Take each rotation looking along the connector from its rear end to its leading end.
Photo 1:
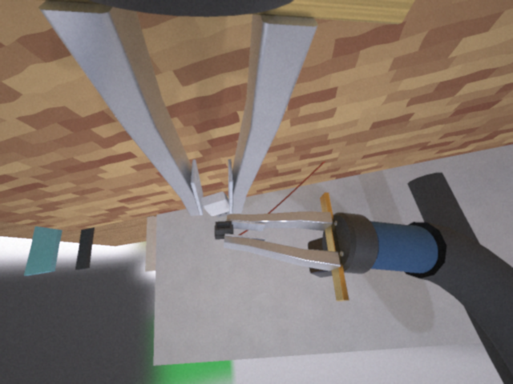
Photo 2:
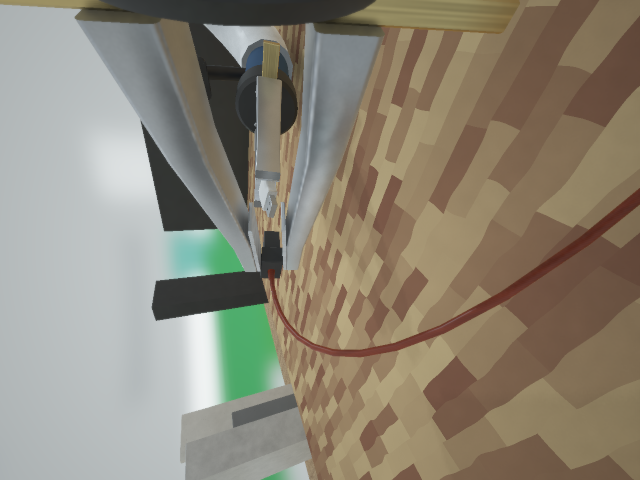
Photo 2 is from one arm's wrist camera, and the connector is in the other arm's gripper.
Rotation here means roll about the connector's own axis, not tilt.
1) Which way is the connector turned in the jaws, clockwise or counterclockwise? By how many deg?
11.5° counterclockwise

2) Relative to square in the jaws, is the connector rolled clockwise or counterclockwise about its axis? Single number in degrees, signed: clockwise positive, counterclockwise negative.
-11.5

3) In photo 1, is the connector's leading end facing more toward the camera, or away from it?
away
